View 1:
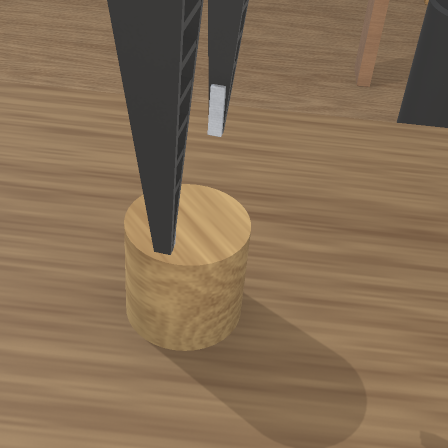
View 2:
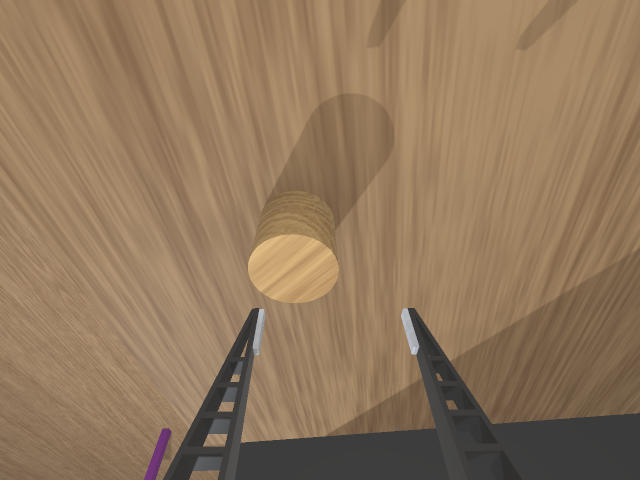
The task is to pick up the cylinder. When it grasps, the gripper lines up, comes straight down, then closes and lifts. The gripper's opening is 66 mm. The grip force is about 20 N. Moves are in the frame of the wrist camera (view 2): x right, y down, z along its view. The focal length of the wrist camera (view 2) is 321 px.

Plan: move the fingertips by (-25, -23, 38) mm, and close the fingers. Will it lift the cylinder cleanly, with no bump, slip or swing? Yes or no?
Yes

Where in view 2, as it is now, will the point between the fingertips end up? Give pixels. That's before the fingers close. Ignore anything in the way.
(289, 260)

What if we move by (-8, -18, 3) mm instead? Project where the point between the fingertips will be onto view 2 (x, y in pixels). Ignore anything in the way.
(316, 274)

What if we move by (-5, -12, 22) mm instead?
(322, 281)

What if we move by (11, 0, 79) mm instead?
(343, 287)

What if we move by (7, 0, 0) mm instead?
(348, 312)

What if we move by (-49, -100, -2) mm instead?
(230, 102)

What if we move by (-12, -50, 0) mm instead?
(309, 207)

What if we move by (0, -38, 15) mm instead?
(332, 233)

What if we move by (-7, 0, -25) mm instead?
(319, 326)
